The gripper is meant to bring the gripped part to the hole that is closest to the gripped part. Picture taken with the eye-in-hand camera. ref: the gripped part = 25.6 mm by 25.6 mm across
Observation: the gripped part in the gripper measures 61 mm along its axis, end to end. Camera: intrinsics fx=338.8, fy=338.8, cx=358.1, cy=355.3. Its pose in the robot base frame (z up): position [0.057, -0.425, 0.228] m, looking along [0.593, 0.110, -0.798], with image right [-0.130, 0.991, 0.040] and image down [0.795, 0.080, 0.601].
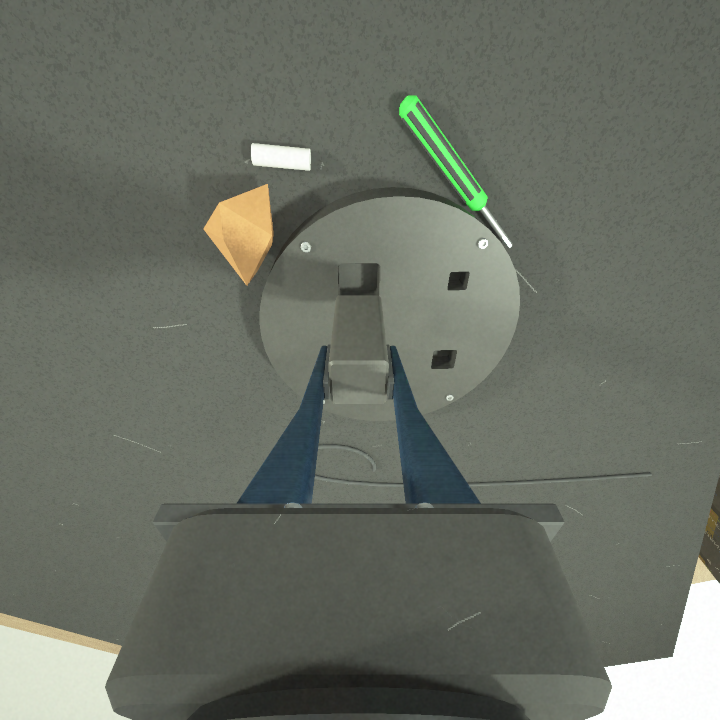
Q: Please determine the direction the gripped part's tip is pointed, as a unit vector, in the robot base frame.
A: [-0.01, 0.04, -1.00]
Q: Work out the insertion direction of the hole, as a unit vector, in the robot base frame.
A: [0.00, 0.00, -1.00]
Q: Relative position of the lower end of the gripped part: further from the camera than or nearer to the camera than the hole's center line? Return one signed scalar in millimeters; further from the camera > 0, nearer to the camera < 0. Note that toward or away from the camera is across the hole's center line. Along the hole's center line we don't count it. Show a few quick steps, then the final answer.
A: Tip at (358, 314), hole at (359, 283)
Gap along the axis ≈ 31.2 mm
Pushed straight in, it lands at (356, 290)
Its miss has a component of 6.7 px further from the camera
Scale that way ≈ 1.41 px/mm
Offset = 6.7 / 1.41 = 4.8 mm
=> 4.8
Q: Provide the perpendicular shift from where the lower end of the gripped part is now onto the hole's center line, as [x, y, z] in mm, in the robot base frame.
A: [-5.1, 1.0, 0.0]
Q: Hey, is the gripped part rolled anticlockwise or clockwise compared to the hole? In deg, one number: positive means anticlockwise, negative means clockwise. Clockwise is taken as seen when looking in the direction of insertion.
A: 0
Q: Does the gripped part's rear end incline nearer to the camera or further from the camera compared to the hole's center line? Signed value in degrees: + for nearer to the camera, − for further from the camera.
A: 0
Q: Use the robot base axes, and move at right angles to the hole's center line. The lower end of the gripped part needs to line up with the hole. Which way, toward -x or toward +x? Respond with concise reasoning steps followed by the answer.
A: Move to the right ≈ 2.0 mm, along [-0.21, 0.98, 0.00]
Move further from the camera ≈ -4.8 mm, along [0.98, 0.21, 0.00]
x: 2.0 × -0.21 + -4.8 × 0.98 = -5.1 mm
=> -x
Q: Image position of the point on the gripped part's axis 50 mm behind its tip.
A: (358, 369)
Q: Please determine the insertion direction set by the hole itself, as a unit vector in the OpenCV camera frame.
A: [-0.04, -0.60, 0.80]
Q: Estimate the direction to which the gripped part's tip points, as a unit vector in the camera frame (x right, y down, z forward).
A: [0.00, -0.60, 0.80]
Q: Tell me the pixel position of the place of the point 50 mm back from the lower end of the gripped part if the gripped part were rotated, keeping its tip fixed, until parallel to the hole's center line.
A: (362, 368)
